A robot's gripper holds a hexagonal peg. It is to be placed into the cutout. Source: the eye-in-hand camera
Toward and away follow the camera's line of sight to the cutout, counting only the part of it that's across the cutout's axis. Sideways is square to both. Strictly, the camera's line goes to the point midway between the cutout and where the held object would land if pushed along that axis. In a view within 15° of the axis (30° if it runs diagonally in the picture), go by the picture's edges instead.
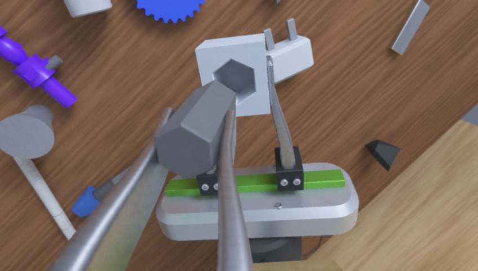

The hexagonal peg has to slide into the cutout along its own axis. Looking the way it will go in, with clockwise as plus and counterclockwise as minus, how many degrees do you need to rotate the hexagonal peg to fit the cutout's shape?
-8°

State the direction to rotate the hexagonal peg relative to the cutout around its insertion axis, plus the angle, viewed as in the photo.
counterclockwise, 8°

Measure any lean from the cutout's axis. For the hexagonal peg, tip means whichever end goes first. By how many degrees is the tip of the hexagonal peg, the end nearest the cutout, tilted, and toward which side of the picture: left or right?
4° to the right

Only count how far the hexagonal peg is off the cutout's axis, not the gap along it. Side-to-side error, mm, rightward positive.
-5.0 mm

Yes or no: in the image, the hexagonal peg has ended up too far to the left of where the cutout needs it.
Yes

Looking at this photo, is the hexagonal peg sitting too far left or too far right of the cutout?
It's sitting too far left.

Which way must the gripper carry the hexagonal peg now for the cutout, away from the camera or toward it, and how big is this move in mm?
Toward the camera, 4.1 mm.

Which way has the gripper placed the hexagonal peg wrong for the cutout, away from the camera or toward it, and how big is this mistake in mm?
Away from the camera, 4.1 mm.

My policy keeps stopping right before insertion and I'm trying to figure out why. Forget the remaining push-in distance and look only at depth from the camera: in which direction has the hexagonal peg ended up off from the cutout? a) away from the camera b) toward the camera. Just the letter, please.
a

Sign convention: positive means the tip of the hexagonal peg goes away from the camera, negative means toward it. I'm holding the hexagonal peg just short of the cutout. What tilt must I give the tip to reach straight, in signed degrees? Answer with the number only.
2

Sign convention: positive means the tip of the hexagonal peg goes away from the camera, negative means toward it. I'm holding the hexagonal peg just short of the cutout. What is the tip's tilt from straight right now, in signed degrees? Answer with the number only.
-2

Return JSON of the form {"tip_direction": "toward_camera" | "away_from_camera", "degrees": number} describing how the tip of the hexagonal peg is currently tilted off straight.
{"tip_direction": "toward_camera", "degrees": 2}
